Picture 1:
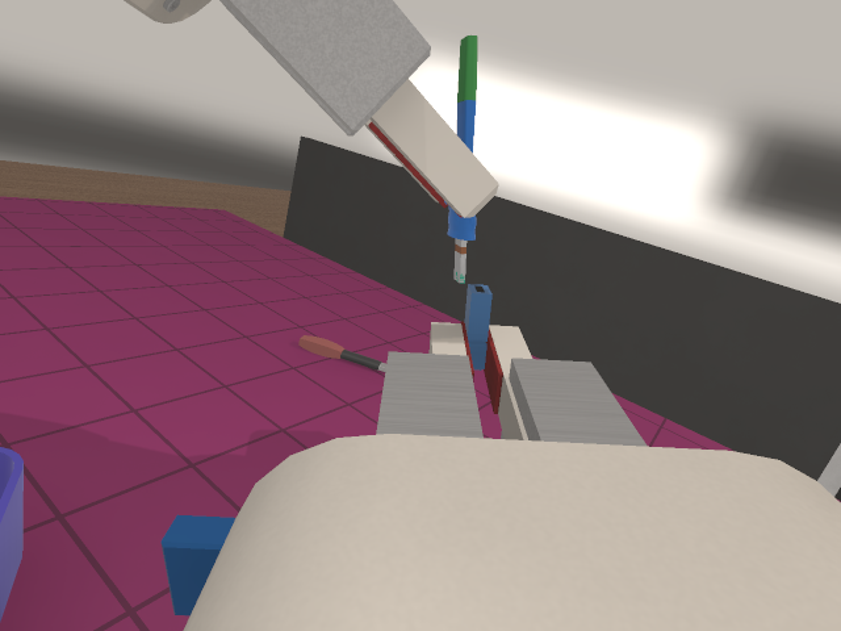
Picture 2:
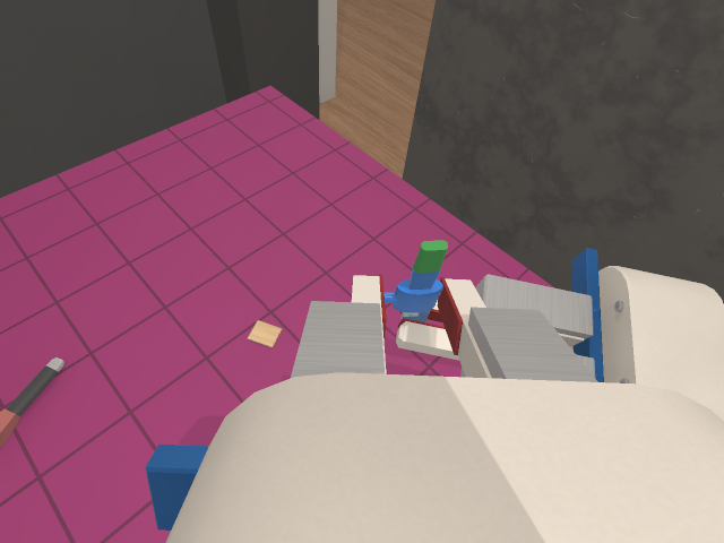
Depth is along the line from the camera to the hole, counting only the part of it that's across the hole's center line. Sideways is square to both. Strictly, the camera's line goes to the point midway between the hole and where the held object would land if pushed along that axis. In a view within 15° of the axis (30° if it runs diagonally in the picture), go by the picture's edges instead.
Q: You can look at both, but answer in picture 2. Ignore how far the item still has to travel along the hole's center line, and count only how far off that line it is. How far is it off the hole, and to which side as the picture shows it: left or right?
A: 1.6 mm to the left
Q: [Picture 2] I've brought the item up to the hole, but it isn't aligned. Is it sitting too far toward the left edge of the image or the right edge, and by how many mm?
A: The left edge, 1.6 mm
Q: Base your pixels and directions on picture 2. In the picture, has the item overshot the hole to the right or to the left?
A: It has overshot to the left.
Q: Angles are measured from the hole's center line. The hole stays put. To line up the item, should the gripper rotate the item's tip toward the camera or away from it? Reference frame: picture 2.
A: Rotate the tip 2° toward the camera.
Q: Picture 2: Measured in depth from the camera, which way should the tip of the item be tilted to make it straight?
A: Toward the camera
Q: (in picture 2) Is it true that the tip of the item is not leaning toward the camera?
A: Yes
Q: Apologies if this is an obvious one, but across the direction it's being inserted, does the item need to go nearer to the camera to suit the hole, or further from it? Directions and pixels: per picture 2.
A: further
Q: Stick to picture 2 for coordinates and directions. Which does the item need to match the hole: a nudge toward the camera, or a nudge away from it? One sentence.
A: It needs a nudge away from the camera.
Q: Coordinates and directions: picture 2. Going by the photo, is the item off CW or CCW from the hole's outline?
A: It's off 12° CCW.
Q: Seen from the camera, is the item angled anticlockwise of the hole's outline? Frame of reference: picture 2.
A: Yes
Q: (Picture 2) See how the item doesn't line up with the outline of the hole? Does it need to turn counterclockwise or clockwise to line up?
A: clockwise
